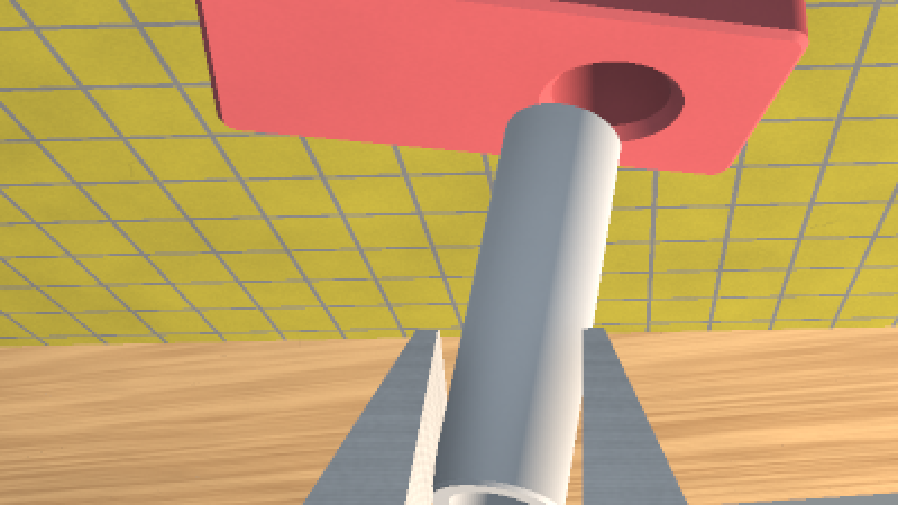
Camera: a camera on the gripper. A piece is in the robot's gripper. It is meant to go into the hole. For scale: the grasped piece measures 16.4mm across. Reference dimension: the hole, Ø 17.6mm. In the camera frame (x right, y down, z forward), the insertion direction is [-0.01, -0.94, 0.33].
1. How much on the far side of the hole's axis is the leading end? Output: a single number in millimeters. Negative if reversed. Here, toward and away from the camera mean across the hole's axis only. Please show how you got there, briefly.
Leading end at (562, 141), hole at (611, 104)
Gap along the axis ≈ 8.4 mm
Pushed straight in, it lands at (562, 90)
Its miss has a component of 14.8 px nearer to the camera
Scale that way ≈ 3.86 px/mm
Offset = 14.8 / 3.86 = 3.8 mm
Final answer: -3.8
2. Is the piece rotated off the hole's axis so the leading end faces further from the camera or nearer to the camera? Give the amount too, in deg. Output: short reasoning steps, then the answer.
If it were straight, the piece would be seen about 59° from end-on
It's seen about 53° from end-on
Its back end leans 59 - 53 = 6° nearer to the camera, so its leading end points further from the camera
Final answer: further, 6°
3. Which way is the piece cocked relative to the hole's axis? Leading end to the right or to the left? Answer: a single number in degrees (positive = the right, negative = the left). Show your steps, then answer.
Leading end at (562, 141)
50 mm back along its center line: (501, 471)
If it were straight, that would be at (564, 489)
The difference has a component of 59.9 px to the left
At about 8.07 px/mm, that's 59.9 / 8.07 = 7.4 mm
Its back end leans asin(7.4 / 50) = 9° that way, so its leading end points to the right
Final answer: 9
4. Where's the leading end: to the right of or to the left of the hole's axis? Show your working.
Leading end at (562, 141), hole at (611, 104)
Gap along the axis ≈ 8.4 mm
Pushed straight in, it lands at (562, 90)
Its miss has a component of 48.6 px to the left
Scale that way ≈ 6.9 px/mm
Offset = 48.6 / 6.9 = 7.0 mm
Final answer: left
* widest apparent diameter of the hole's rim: 120 px
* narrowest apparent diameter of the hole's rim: 66 px
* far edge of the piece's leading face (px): (563, 176)
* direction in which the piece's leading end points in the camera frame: [0.14, -0.89, 0.44]
